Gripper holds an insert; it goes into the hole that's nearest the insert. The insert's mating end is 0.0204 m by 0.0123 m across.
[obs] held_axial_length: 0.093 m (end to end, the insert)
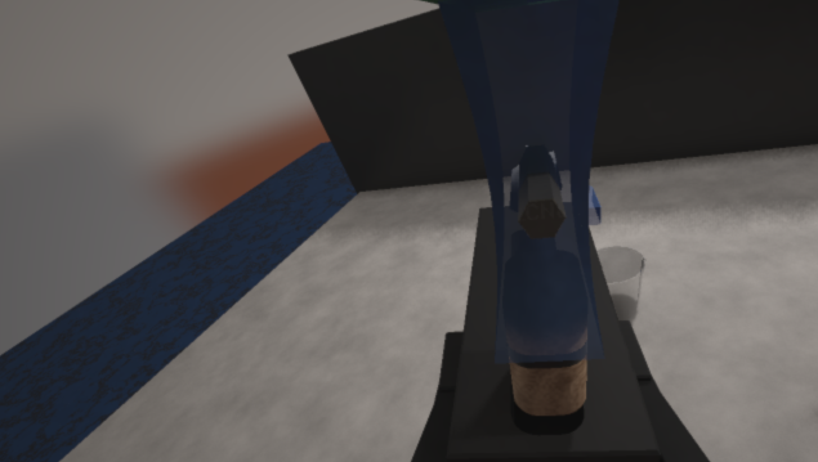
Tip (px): (548, 373)
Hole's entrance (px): (545, 386)
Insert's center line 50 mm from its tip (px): (530, 60)
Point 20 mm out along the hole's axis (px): (544, 304)
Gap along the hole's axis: 3.0 mm
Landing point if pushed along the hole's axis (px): (548, 384)
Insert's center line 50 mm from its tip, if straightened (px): (546, 62)
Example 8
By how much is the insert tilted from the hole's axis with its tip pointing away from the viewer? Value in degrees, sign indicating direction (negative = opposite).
-4
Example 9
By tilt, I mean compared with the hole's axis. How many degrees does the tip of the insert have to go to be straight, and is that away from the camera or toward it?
4°, away from the camera
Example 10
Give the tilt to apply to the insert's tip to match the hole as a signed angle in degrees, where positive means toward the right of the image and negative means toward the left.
-2°
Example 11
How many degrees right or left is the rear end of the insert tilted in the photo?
2° left.
